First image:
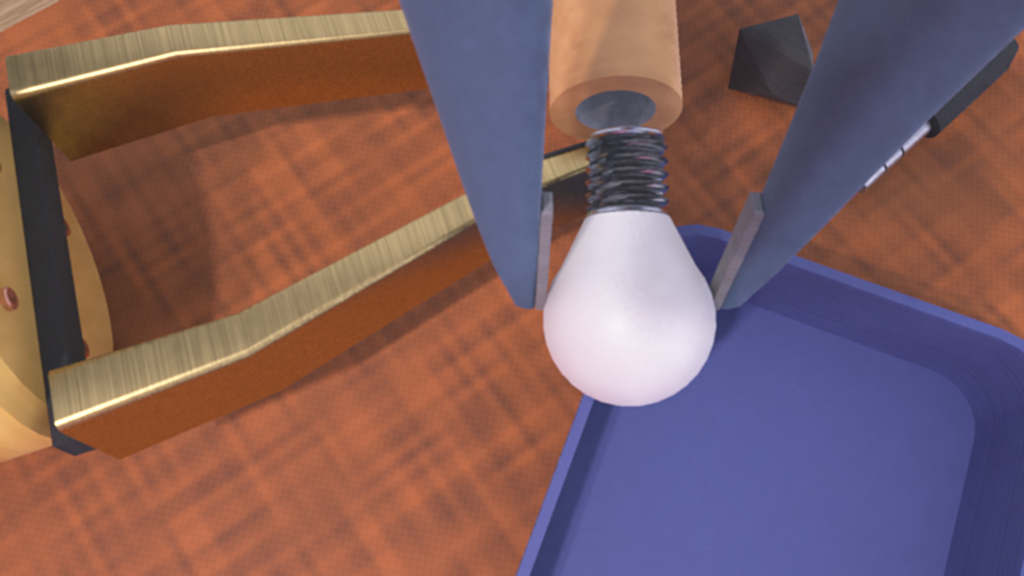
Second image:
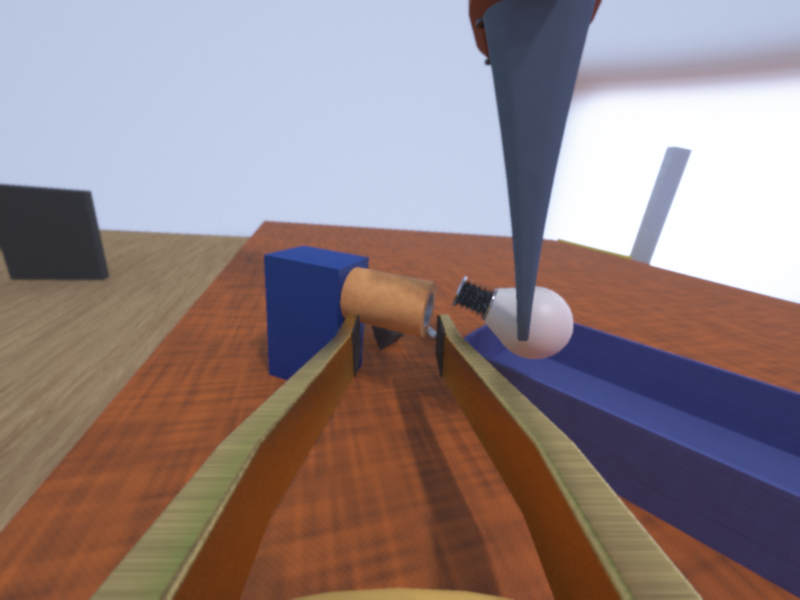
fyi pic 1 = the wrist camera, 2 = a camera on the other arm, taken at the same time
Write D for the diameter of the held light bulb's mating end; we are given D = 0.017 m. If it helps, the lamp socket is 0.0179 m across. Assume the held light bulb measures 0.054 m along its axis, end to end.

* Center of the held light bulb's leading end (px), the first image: (626, 136)
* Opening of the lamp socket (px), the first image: (615, 111)
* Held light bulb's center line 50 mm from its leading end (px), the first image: (629, 383)
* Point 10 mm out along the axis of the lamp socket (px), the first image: (617, 151)
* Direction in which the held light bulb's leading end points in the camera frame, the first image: [0.00, -1.00, 0.10]
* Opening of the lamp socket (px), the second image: (428, 309)
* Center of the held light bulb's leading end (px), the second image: (458, 291)
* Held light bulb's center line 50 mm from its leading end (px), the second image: (558, 333)
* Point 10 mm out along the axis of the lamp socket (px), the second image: (447, 313)
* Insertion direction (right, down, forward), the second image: [-0.94, -0.20, 0.28]
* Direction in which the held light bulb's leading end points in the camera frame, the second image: [-0.90, -0.40, 0.20]
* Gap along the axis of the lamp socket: 13 mm
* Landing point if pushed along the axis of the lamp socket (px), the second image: (432, 286)
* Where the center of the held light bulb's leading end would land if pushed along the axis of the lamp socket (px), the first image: (623, 79)
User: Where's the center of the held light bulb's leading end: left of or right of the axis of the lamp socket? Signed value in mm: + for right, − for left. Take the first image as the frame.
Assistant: 2
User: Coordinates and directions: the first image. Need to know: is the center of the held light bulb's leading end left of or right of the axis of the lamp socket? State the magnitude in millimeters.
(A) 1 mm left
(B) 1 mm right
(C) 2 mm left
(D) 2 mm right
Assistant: D
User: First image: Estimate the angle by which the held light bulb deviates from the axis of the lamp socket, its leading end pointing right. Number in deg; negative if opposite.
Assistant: 2
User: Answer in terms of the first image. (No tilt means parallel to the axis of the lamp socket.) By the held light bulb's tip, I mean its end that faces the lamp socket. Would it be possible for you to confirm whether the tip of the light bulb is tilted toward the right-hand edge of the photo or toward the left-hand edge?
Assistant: It is tilted toward the right-hand edge.
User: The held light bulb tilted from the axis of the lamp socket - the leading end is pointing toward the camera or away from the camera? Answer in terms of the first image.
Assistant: Toward
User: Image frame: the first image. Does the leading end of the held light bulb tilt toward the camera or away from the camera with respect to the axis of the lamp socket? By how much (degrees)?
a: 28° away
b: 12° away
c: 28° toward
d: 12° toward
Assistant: d
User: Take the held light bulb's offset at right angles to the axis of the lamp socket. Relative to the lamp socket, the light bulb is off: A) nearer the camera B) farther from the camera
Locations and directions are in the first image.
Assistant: A
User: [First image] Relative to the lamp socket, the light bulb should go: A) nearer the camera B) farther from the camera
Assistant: B
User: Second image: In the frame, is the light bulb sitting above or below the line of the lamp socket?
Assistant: Above
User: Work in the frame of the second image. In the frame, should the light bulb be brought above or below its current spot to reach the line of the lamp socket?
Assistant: Below
